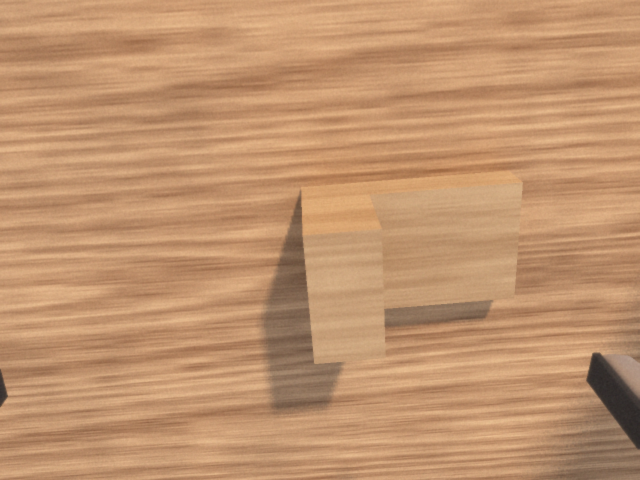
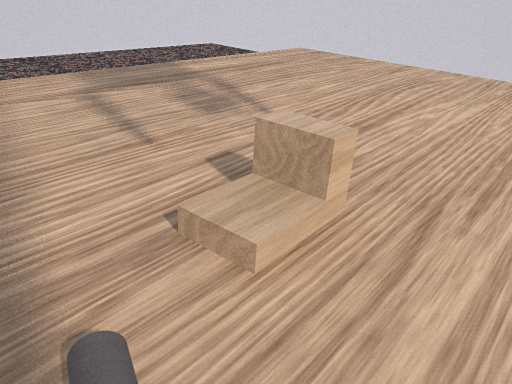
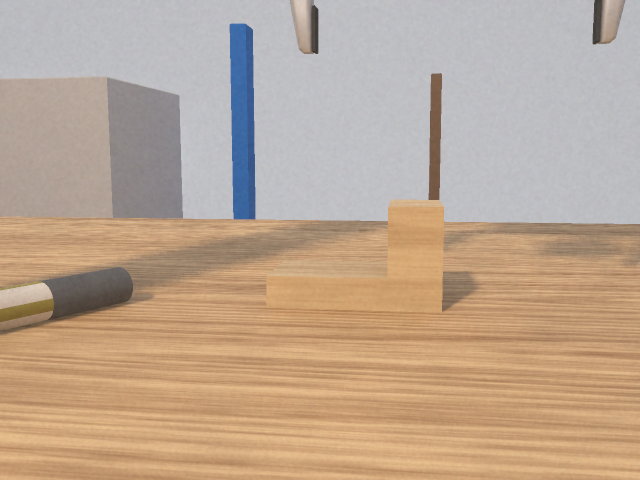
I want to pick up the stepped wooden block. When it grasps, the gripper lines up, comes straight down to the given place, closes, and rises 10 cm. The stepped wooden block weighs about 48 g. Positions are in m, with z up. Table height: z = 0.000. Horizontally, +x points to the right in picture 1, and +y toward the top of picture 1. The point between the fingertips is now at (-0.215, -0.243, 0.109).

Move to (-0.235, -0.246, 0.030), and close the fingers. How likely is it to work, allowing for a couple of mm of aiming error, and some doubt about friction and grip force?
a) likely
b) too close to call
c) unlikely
b

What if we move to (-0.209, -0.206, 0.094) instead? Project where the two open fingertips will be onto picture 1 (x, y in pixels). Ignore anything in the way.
(31, 162) and (618, 154)

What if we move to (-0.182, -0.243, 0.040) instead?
(228, 233) and (589, 227)

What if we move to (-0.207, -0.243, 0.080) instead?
(101, 301) and (566, 291)

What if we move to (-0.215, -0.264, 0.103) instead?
(41, 445) and (556, 430)

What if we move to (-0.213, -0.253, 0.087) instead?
(72, 354) and (547, 343)
